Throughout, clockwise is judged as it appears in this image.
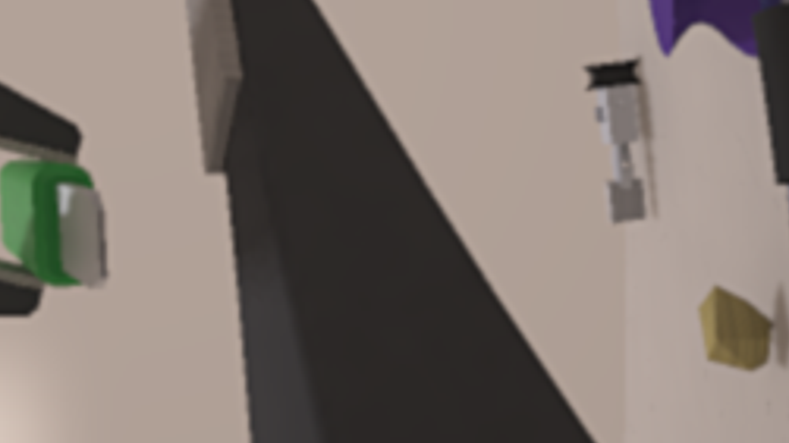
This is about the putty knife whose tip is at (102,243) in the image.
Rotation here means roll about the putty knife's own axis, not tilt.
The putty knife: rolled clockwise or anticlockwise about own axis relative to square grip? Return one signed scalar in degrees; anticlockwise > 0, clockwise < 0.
+17
